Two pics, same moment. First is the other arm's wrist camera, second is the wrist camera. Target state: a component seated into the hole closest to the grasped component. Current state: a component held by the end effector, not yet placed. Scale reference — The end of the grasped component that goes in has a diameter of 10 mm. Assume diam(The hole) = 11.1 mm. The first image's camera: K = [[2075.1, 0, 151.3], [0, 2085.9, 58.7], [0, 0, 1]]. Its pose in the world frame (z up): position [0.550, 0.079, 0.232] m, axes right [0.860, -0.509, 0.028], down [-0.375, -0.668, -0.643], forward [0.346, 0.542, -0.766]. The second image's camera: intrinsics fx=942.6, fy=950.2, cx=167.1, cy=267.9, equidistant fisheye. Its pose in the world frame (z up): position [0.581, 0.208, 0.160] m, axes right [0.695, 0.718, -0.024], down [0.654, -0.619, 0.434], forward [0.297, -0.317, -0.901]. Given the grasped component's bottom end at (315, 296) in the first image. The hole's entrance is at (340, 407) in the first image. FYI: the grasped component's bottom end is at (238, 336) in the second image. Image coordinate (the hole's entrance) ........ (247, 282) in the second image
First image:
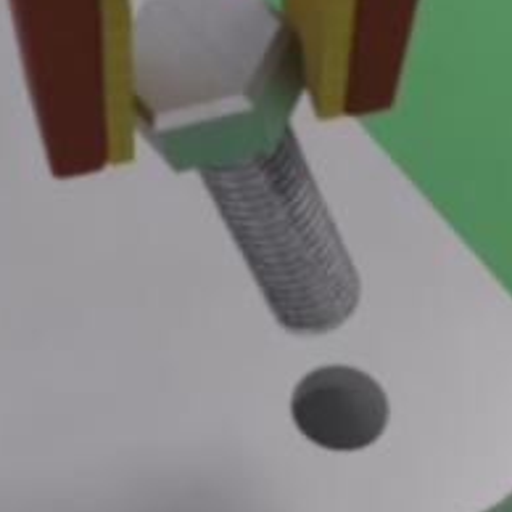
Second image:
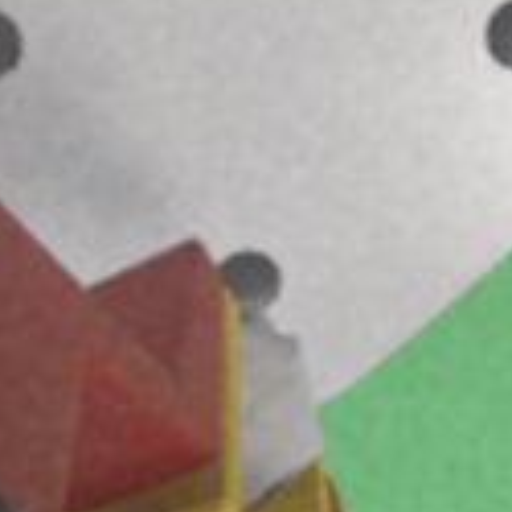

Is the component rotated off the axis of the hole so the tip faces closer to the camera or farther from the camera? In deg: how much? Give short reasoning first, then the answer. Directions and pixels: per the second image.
If it were straight, the component would be seen about 30° from end-on
It's seen about 11° from end-on
Its rear end leans 30 - 11 = 19° closer to the camera, so its tip points farther from the camera
Final answer: Farther, 19°

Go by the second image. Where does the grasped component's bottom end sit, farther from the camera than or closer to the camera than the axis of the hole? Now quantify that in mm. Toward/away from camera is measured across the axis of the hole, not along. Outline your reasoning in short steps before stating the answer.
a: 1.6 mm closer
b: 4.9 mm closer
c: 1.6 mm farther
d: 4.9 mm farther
The second image: tip at (238, 336), hole at (247, 282)
The first image: tip at (315, 296), hole at (340, 407)
Let g be the gap along the axis, d the offset away from the second image's camera, and s the offset to the right in the second image
s ≈ -2.0 mm
In the second image it looks 6.7 mm out along the axis: 0.45 g + 0.89 d + 0.01 s = 6.7
In the first image it looks -4.6 mm across the axis (right is positive): 0.99 d - 0.11 s = -4.6
Solving: g = 24.6 mm, d = -4.9 mm
Final answer: b

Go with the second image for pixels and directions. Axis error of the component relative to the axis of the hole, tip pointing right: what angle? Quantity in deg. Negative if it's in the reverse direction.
2
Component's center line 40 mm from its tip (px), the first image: (200, 57)
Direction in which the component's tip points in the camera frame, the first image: [0.31, 0.61, 0.73]
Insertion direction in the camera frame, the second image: [0.02, -0.43, 0.90]
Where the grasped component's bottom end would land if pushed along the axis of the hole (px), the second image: (231, 255)
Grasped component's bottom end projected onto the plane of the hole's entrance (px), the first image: (296, 418)

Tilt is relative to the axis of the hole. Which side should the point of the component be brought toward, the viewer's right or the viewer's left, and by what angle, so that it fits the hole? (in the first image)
The viewer's left, 19°
